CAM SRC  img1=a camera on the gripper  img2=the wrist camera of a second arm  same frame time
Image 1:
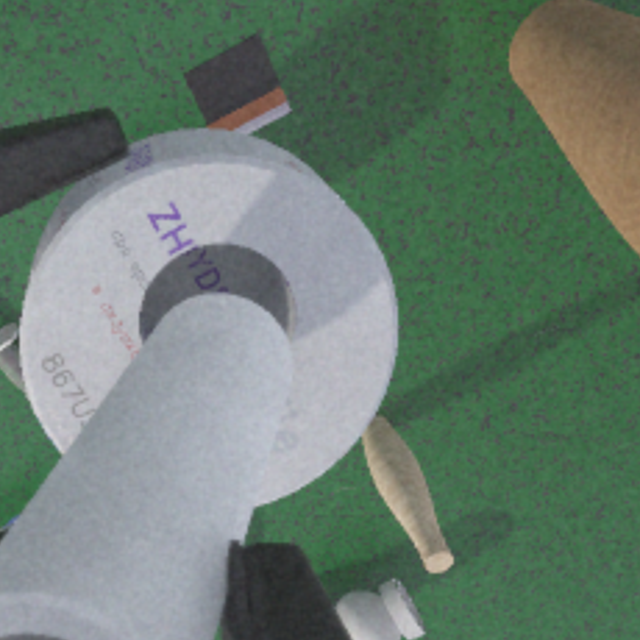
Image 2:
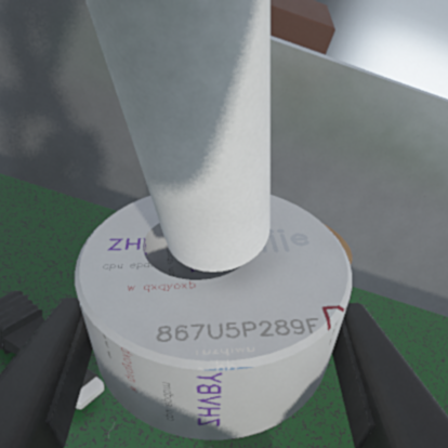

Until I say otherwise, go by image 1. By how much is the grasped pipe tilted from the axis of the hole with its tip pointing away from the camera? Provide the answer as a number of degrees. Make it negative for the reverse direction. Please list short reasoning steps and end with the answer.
Tip at (219, 364)
50 mm back along its center line: (148, 508)
If it were straight, that would be at (262, 518)
The difference has a component of 34.3 px toward the camera
At about 7.5 px/mm, that's 34.3 / 7.5 = 4.6 mm
Its rear end leans asin(4.6 / 50) = 5° that way, so its tip points away from the camera
Answer: +5
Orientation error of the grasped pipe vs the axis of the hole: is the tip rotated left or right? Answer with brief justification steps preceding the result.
Tip at (219, 364)
50 mm back along its center line: (148, 508)
If it were straight, that would be at (262, 518)
The difference has a component of 106.7 px left
At about 8.59 px/mm, that's 106.7 / 8.59 = 12.4 mm
Its rear end leans asin(12.4 / 50) = 14° that way, so its tip points right
Answer: right
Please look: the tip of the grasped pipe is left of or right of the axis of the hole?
left
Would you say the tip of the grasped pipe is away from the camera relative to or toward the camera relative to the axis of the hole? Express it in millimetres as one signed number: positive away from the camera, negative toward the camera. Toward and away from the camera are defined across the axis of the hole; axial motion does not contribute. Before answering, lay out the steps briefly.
Image 1: tip at (219, 364), hole at (217, 321)
Image 2: tip at (217, 228), hole at (197, 243)
Let g be the gap along the axis, d the offset away from image 1's camera, and s the offset to the right in image 1
s ≈ -1.7 mm
In image 1 it looks 6.6 mm out along the axis: 0.33 g + 0.94 d + 0.01 s = 6.6
In image 2 it looks 3.3 mm out along the axis: 0.79 g - 0.11 d + 0.61 s = 3.3
Solving: g = 6.2 mm, d = 4.9 mm
Answer: +4.9
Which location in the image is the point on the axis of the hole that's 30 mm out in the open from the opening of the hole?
(239, 391)
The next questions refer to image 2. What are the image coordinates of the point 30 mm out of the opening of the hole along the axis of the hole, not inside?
(195, 118)
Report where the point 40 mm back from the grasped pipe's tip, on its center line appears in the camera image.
(187, 47)
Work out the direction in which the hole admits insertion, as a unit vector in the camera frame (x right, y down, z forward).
[-0.03, 0.76, 0.65]
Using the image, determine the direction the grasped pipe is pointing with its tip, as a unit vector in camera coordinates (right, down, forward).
[0.09, 0.58, 0.81]
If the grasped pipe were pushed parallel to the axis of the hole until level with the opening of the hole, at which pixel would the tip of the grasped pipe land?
(216, 249)
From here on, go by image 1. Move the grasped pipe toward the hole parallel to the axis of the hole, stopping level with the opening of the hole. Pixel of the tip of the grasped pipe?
(215, 351)
